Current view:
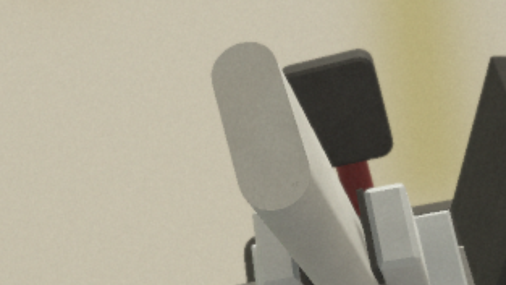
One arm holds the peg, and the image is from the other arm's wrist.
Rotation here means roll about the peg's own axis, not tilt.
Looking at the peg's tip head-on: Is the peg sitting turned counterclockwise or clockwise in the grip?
counterclockwise

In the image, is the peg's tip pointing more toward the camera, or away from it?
toward
